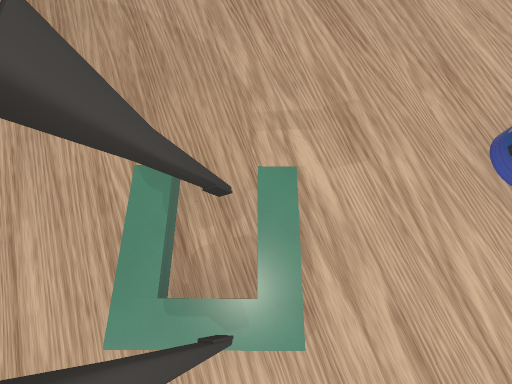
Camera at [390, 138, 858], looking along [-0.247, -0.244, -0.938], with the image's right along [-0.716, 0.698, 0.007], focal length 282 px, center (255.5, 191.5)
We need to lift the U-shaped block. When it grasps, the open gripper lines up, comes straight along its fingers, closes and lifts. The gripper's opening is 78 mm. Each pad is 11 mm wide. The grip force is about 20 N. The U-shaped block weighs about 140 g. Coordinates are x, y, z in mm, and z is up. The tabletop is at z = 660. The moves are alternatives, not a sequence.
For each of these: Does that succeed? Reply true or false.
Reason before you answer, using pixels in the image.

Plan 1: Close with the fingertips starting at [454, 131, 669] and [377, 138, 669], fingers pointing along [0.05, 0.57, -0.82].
Open fingertips: [166, 369] and [269, 280]
Their height above the table: 9 mm
Way in: a finger hits the U-shaped block at [257, 258].
Answer: false

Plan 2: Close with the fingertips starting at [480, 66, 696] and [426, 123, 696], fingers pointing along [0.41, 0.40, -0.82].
Open fingertips: [35, 319] and [184, 325]
Their height above the table: 36 mm
Way in: clear.
Between the pads: nothing. They close 14 mm short of it.
Answer: false
